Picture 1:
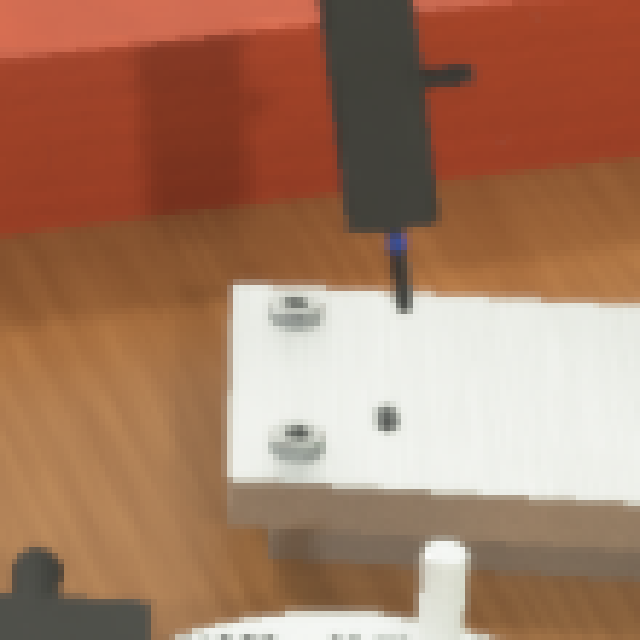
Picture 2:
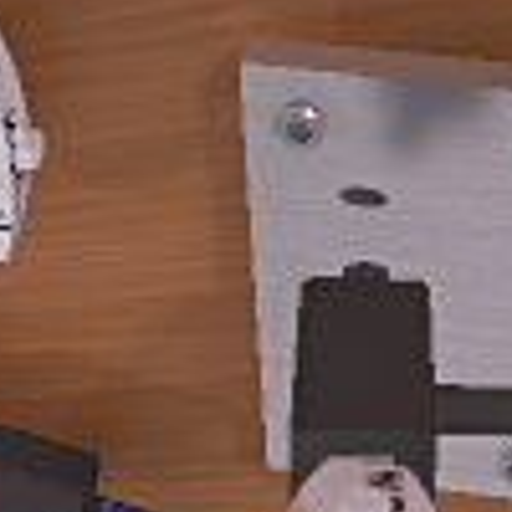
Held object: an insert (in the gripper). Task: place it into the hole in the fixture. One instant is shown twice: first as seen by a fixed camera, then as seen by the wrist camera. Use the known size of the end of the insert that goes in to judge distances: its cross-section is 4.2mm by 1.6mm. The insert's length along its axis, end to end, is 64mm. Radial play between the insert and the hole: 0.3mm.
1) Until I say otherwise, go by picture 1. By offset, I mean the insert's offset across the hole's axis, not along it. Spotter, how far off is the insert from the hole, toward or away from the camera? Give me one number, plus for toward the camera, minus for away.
-2 mm
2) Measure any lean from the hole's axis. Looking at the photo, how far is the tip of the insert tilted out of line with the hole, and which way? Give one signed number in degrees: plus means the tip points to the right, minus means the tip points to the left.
11°
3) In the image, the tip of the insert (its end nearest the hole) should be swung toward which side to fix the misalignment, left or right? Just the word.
left
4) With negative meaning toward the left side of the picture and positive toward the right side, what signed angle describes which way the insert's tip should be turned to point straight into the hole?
-11°
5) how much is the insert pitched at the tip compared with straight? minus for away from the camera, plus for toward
+10°
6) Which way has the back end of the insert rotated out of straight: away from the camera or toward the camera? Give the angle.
Away from the camera, 10°
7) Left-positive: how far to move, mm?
1 mm
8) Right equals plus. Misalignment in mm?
1 mm
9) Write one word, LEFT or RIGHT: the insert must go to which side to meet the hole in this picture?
LEFT
